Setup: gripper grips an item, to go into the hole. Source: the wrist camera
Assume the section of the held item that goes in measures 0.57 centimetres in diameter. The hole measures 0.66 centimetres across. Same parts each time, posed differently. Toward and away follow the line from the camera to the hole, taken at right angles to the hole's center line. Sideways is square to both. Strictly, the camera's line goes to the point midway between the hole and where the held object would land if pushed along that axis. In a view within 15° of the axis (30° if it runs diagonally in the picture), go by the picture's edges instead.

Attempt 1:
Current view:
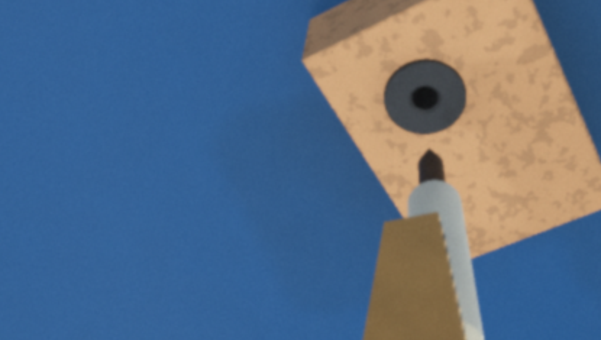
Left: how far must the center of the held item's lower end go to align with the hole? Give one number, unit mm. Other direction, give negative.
0.1

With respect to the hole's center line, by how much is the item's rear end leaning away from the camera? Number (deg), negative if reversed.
-10
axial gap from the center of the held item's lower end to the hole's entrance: 20.7 mm

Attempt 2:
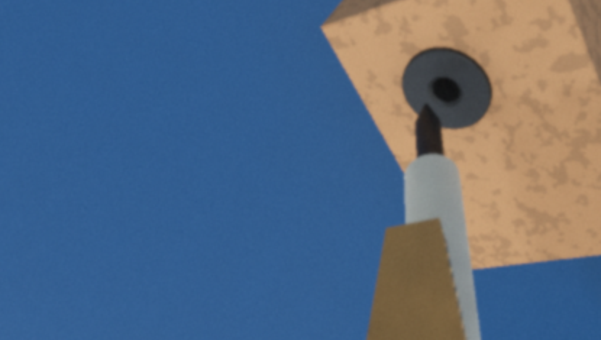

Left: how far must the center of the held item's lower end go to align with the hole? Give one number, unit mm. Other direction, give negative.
-2.3

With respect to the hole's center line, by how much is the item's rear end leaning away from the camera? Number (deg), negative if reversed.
-13
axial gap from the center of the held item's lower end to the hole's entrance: 4.1 mm

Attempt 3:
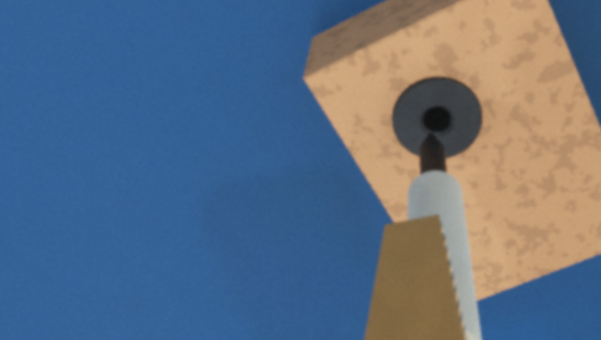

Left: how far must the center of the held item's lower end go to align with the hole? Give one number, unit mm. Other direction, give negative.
-1.8

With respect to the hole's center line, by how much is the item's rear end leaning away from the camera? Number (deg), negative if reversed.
-3
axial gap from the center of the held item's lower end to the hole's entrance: 2.7 mm
